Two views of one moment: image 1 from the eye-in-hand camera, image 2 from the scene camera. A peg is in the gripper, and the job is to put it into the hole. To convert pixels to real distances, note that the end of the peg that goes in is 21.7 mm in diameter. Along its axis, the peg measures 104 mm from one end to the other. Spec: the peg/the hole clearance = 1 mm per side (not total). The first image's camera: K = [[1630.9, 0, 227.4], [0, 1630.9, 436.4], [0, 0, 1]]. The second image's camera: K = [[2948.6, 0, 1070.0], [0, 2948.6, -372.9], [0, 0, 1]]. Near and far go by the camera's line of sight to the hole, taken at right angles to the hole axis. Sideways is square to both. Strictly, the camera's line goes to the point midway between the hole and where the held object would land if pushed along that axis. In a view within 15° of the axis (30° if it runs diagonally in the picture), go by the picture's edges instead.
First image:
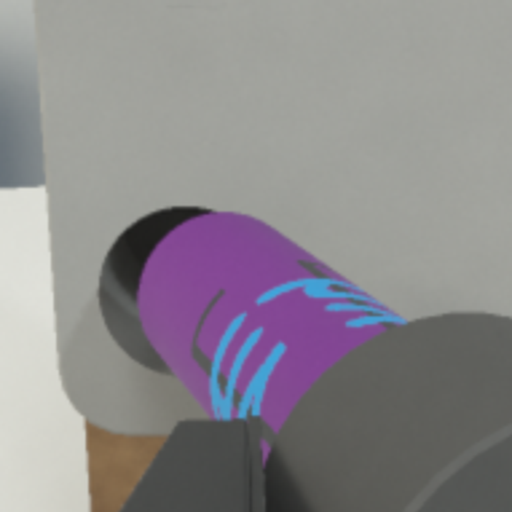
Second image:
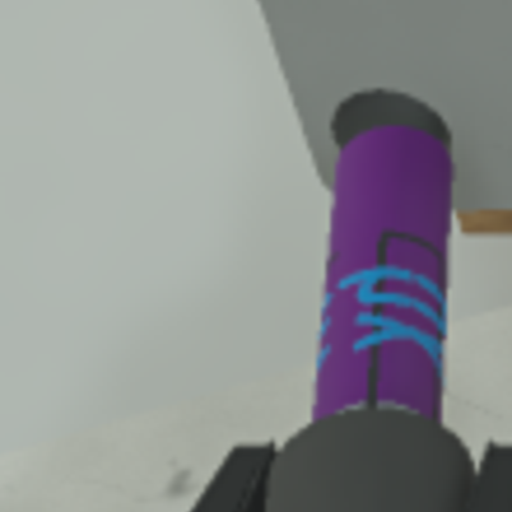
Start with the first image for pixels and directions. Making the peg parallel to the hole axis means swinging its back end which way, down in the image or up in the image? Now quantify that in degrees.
0°
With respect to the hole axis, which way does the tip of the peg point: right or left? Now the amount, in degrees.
14° left
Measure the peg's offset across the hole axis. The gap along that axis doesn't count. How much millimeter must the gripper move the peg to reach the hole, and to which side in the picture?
4.4 mm to the left
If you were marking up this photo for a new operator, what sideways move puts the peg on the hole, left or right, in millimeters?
Left, 4.4 mm
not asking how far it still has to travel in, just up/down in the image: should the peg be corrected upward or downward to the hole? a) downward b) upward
a
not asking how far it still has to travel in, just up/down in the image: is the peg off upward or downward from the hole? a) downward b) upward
b
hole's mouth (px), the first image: x=186, y=293
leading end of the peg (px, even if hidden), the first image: x=218, y=292
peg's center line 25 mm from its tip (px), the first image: x=271, y=342
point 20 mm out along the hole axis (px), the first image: x=182, y=332
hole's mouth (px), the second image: x=391, y=135
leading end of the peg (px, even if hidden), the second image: x=395, y=163
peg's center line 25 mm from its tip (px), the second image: x=388, y=254
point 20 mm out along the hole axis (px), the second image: x=360, y=209
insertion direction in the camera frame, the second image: [0.10, -0.54, 0.83]
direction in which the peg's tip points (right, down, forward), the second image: [-0.15, -0.51, 0.85]
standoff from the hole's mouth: 0.0104 m
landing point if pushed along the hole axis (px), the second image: x=410, y=125
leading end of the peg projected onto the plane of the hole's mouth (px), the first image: x=218, y=274
